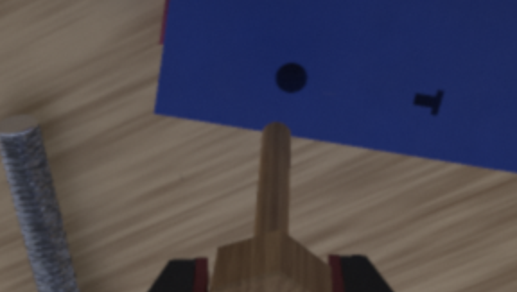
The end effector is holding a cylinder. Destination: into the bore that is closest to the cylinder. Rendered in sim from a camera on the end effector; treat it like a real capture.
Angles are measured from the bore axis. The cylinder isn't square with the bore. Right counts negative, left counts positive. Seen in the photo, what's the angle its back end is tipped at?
2°
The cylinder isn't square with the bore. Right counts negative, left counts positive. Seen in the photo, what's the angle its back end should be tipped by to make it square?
-2°
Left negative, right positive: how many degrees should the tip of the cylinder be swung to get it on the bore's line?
-2°
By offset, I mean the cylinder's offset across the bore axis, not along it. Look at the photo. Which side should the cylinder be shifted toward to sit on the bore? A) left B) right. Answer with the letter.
B
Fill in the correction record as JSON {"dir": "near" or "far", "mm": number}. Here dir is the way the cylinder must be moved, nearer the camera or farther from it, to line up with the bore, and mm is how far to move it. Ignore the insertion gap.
{"dir": "near", "mm": 6.0}
